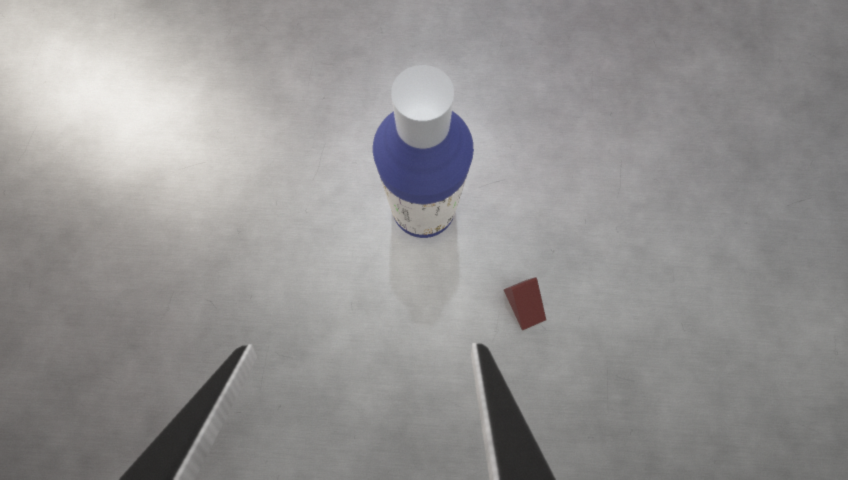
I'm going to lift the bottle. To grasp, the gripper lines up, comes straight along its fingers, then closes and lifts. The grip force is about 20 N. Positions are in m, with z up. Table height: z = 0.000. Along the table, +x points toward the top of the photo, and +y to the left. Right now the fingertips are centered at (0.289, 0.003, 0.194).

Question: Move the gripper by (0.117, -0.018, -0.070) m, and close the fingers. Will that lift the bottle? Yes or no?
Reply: Yes

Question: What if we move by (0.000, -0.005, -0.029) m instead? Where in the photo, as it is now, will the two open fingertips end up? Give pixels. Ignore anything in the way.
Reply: (308, 340) and (474, 339)

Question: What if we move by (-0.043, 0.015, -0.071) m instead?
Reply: (291, 424) and (422, 423)

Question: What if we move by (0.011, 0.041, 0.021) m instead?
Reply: (36, 314) and (306, 312)

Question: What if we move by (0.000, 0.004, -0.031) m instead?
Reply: (286, 339) and (449, 338)
